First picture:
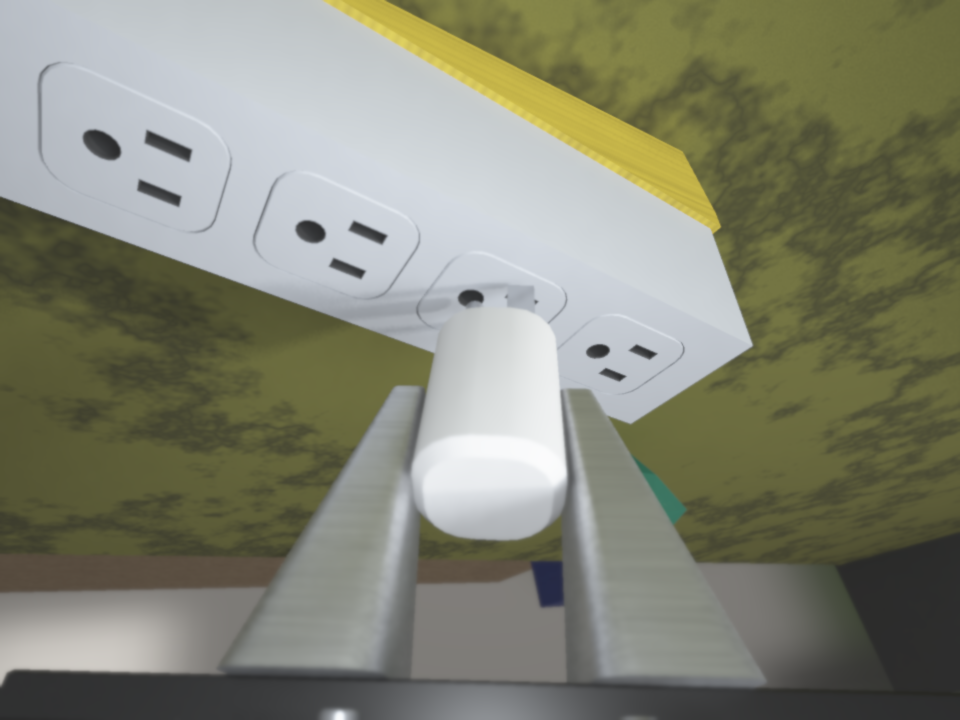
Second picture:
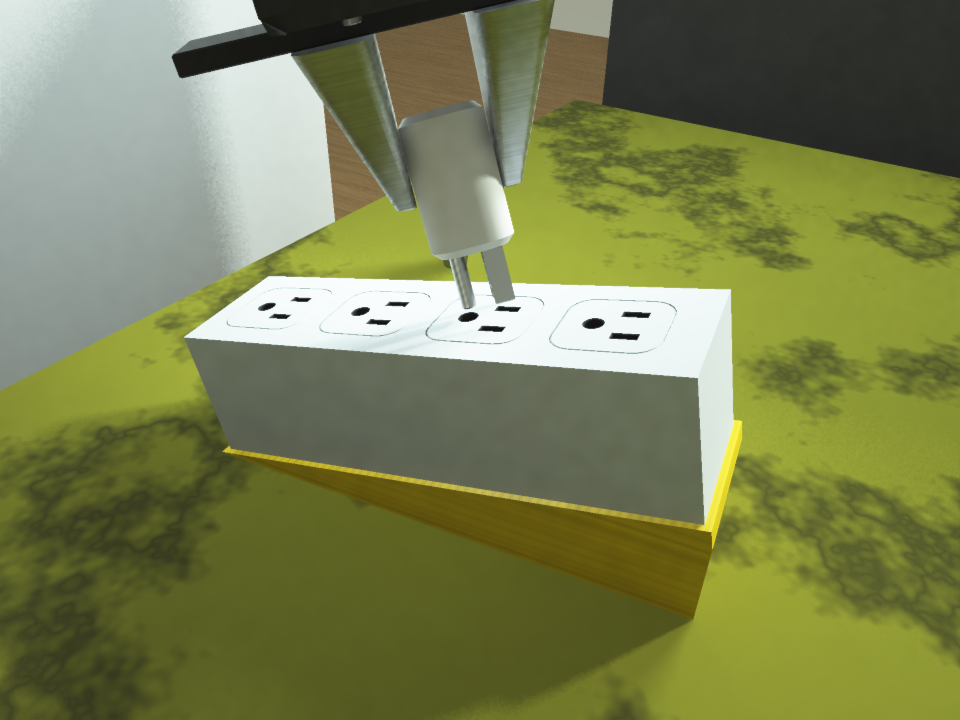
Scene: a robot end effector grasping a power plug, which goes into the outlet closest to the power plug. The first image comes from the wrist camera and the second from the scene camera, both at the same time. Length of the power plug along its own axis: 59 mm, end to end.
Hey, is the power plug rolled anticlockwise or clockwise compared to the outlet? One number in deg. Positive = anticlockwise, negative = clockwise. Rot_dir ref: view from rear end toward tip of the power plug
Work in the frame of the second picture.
+32

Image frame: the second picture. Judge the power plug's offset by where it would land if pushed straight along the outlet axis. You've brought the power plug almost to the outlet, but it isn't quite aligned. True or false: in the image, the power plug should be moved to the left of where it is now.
True

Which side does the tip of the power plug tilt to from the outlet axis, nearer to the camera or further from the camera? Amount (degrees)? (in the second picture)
15 degrees nearer

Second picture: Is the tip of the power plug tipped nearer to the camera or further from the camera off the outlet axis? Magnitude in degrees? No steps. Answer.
15 degrees nearer

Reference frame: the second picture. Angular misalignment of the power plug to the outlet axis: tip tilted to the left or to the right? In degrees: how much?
4 degrees right

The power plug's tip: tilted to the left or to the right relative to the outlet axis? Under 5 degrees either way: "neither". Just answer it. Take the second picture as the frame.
neither

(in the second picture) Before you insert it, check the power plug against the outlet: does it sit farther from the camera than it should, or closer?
Farther
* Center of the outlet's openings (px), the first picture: [490, 306]
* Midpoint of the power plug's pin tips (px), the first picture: [498, 309]
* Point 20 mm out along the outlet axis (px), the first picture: [491, 370]
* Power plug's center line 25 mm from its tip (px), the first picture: [495, 371]
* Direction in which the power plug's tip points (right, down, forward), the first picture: [0.06, -0.61, 0.79]
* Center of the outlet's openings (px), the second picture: [485, 317]
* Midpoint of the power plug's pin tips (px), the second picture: [488, 302]
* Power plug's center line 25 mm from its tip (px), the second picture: [467, 224]
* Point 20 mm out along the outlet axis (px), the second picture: [473, 259]
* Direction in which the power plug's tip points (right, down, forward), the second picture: [0.25, 0.94, 0.25]
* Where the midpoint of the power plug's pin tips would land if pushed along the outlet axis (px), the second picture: [489, 312]
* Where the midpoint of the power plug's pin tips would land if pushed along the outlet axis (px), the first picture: [498, 298]

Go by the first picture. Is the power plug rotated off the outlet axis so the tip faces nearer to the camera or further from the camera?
Further

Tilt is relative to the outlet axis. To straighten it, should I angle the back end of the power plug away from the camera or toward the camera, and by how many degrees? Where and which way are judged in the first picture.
Away from the camera, 15 degrees

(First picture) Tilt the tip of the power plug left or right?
Left

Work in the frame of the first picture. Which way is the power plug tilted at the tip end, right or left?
Right
